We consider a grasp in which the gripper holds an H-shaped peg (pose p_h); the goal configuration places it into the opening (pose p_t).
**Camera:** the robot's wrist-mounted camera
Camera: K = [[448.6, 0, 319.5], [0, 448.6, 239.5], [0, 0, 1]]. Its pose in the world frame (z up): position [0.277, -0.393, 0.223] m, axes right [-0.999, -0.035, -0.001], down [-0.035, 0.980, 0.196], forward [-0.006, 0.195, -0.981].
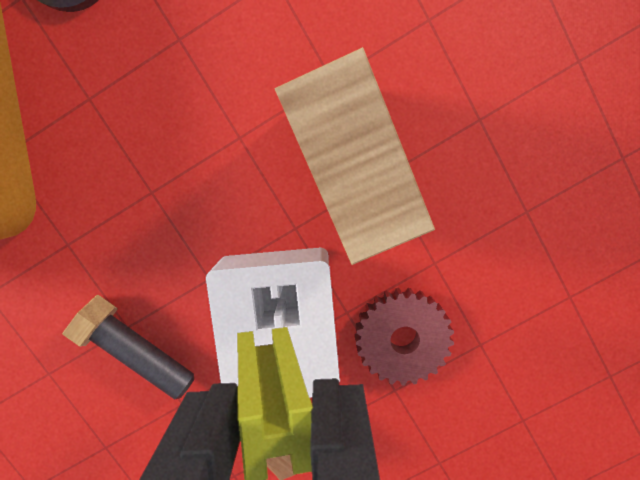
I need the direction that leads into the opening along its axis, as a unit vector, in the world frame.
[0.00, 0.00, -1.00]
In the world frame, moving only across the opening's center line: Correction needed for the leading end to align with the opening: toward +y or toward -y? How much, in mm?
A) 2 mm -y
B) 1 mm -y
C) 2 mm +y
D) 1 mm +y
C
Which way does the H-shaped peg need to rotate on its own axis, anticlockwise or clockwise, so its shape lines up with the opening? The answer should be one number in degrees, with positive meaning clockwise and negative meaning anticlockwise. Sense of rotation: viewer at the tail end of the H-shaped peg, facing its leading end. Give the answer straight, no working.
-2
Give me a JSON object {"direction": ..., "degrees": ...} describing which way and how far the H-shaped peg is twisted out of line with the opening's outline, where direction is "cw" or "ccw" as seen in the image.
{"direction": "cw", "degrees": 2}
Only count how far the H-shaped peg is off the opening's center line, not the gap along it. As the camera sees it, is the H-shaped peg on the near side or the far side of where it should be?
the near side
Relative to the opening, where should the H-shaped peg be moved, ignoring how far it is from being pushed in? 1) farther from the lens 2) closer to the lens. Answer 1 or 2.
1
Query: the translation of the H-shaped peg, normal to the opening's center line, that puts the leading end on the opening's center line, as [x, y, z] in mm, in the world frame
[0.4, 1.5, 0.0]
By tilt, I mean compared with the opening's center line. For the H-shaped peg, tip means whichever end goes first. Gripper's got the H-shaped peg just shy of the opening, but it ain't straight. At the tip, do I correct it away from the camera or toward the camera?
Toward
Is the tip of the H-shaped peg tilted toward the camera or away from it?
away
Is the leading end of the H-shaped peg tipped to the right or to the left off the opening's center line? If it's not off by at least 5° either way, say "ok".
left
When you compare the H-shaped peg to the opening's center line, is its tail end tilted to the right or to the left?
right
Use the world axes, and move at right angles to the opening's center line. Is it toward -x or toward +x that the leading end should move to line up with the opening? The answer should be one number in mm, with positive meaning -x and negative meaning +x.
0
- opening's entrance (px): [276, 307]
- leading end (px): [264, 352]
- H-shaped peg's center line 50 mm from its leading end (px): [277, 442]
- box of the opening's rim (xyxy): [253, 285, 299, 329]
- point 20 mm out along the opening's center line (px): [271, 324]
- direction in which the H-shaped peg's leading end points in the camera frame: [-0.19, -0.19, 0.96]
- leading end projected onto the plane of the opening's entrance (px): [277, 304]
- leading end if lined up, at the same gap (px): [262, 356]
